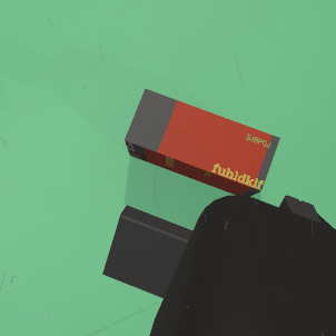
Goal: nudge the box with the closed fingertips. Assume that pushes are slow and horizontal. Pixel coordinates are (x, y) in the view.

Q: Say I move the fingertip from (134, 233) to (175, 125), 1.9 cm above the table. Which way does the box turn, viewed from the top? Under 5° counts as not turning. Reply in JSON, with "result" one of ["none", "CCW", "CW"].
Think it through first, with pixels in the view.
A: In the view, it goes mostly up.
The center of mass is at (198, 147).
The push's line passes left of the center of mass.
Pushing up, left of the center of mass, turns it clockwise.
Answer: {"result": "CW"}
